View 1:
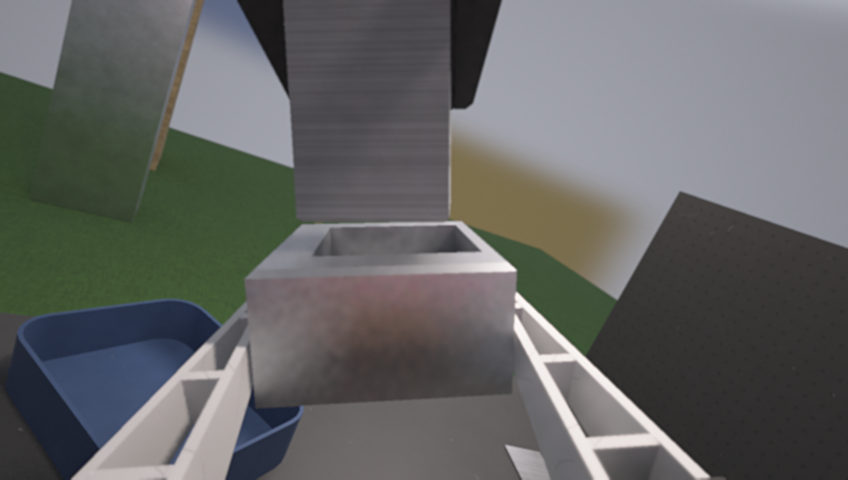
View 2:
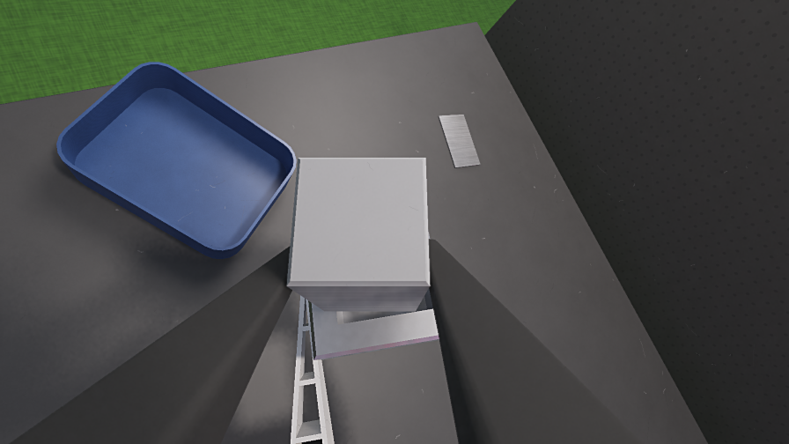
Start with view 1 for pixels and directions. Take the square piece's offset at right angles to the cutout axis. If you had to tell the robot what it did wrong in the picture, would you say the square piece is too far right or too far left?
I'd say it's too far left.
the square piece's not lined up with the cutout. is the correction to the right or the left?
to the right
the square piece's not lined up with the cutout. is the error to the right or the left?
to the left
